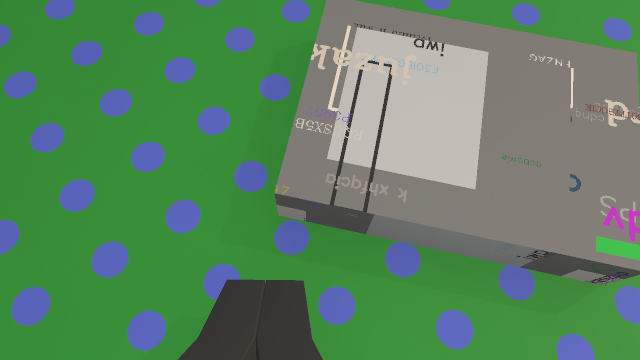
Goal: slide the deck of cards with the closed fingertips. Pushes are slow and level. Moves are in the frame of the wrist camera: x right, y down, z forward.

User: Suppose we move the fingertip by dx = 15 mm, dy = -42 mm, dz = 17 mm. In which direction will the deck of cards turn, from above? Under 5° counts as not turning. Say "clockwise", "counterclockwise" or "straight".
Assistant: clockwise
